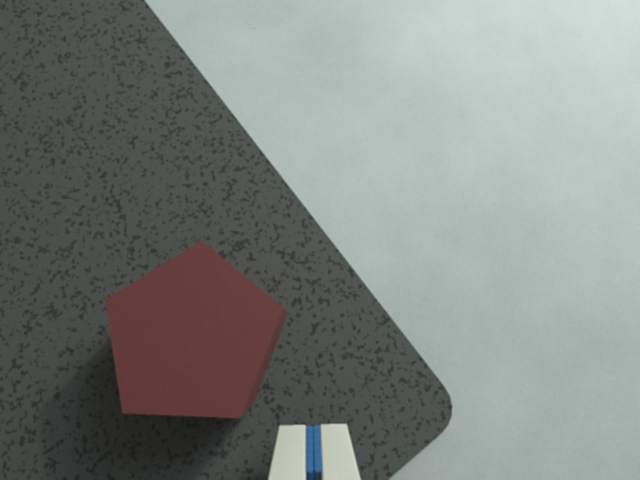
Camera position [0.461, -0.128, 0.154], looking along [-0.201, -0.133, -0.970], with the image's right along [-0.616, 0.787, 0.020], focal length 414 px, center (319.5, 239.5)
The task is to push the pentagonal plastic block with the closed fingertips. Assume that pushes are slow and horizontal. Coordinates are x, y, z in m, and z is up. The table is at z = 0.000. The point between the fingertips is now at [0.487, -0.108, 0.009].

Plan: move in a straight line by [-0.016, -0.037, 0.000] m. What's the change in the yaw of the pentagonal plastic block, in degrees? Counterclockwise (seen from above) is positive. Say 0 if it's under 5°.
16
